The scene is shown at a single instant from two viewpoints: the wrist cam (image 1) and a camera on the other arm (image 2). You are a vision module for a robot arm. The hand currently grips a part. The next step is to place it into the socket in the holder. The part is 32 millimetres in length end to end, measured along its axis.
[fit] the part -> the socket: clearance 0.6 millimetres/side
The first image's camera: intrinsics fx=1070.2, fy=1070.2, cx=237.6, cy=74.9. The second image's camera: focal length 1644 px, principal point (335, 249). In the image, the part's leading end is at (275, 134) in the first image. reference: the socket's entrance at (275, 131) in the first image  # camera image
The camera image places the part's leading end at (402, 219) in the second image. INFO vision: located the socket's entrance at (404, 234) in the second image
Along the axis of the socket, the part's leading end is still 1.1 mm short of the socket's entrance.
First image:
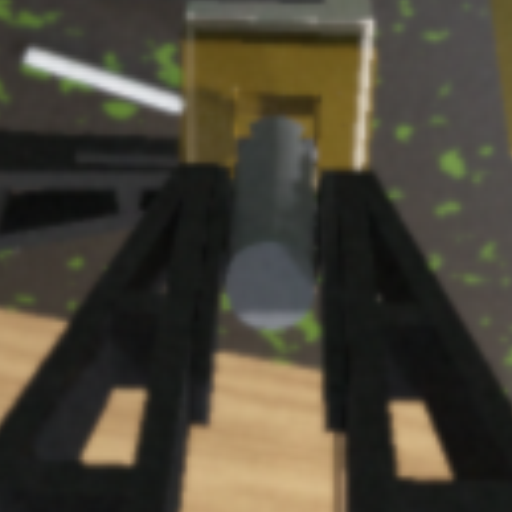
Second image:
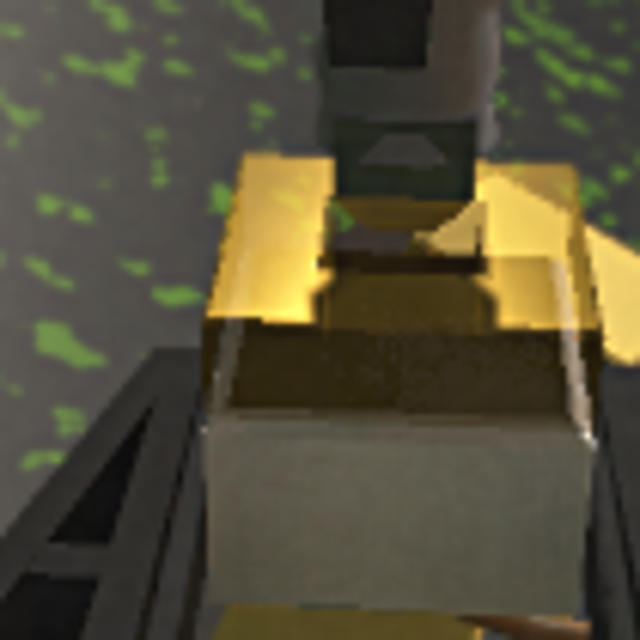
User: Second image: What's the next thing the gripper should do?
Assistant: It's lined up and straight, so push it straight in.
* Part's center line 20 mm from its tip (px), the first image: (272, 220)
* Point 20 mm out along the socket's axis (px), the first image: (272, 216)
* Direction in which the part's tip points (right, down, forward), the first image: [0.05, -0.45, 0.89]
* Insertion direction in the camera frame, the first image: [0.05, -0.45, 0.89]
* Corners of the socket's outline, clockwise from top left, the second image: (332, 198), (479, 203), (483, 272), (324, 267)
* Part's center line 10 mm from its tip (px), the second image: (406, 84)
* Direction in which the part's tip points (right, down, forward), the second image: [-0.01, 0.89, 0.46]
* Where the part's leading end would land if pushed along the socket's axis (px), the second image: (402, 233)
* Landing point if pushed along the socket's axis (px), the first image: (276, 129)
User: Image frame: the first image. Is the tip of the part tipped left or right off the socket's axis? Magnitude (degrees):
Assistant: 0°
